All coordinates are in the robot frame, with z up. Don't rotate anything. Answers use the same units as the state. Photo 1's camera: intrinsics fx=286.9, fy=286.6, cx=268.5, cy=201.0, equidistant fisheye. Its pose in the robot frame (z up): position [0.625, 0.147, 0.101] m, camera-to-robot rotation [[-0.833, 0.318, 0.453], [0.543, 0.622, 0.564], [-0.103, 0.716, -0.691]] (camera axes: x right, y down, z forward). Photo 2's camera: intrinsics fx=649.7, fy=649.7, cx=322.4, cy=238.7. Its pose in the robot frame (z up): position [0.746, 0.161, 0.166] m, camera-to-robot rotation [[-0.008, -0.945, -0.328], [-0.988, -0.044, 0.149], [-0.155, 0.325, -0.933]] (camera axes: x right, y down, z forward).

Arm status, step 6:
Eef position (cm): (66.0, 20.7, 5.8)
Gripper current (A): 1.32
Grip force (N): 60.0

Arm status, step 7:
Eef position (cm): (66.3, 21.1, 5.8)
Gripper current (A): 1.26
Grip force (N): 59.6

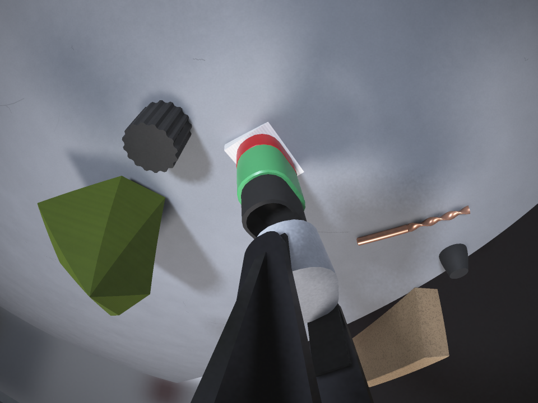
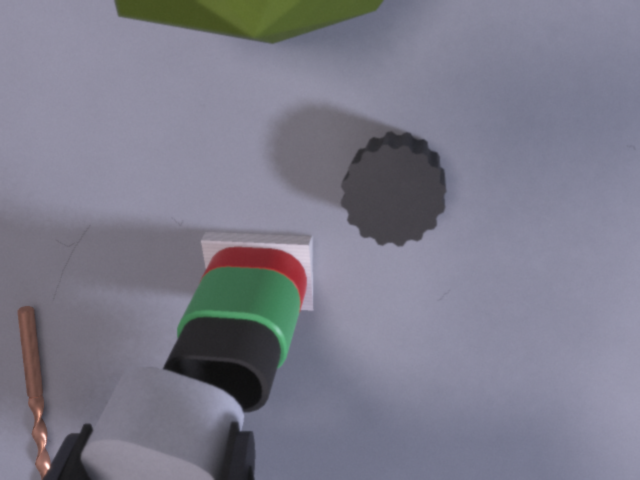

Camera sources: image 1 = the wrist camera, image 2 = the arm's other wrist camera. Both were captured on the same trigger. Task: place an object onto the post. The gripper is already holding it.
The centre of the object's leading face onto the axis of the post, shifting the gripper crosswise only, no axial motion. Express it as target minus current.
(0.0, -0.6, 0.0)
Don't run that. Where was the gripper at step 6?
(66.0, 20.7, 5.8)
